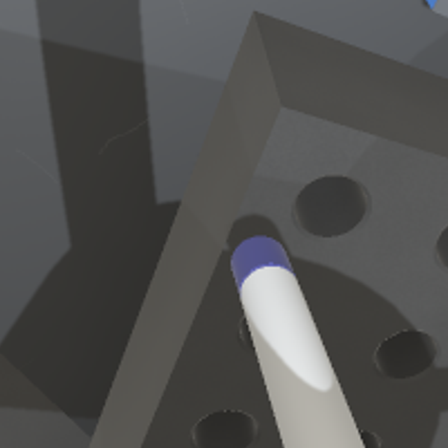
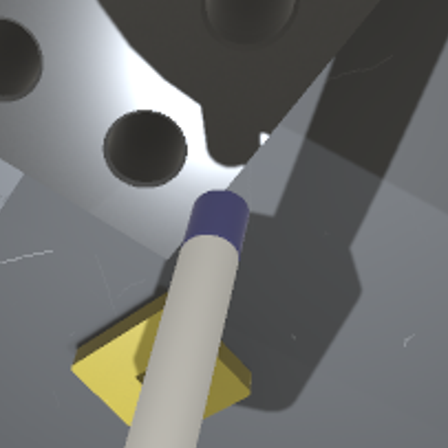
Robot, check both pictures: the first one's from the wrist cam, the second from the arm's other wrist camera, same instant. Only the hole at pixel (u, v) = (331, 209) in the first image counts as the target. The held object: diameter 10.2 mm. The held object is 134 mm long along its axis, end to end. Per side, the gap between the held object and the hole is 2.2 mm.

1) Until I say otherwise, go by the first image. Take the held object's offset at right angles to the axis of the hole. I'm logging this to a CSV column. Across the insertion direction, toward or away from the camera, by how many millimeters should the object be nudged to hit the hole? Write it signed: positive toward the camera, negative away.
-3.7
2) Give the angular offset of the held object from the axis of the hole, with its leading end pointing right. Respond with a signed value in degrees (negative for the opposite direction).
-4
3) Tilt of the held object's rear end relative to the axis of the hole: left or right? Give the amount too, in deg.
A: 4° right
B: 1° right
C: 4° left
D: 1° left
A
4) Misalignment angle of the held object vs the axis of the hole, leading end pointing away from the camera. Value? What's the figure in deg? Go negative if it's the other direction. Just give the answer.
9
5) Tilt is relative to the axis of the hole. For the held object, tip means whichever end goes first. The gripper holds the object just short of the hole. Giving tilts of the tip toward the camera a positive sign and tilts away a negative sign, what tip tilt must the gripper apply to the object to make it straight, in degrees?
+9°
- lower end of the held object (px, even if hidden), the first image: (258, 259)
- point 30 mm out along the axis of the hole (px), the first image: (361, 301)
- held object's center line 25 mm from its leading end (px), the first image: (281, 325)
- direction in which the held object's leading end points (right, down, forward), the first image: [-0.30, -0.48, 0.83]
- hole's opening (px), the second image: (144, 150)
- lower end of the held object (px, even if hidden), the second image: (221, 208)
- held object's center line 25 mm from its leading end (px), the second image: (197, 303)
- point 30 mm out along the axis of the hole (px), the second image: (120, 229)
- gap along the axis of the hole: 1.53 cm
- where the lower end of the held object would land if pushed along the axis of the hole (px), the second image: (228, 169)
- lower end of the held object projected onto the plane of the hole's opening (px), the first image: (248, 213)
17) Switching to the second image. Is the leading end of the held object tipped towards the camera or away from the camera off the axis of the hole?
towards
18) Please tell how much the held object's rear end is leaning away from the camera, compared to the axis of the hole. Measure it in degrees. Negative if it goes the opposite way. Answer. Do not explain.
10
